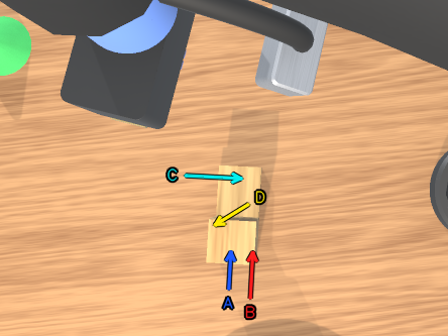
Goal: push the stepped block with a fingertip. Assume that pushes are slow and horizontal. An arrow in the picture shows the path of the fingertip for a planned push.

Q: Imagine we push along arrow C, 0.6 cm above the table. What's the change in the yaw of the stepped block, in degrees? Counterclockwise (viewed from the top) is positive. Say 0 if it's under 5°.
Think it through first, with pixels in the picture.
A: The push goes from [185, 175] to [240, 178].
In the picture, it goes mostly right.
The center of mass is at [235, 228].
The push's line passes above the center of mass.
Pushing right, above the center of mass, turns it clockwise.
Answer: -30
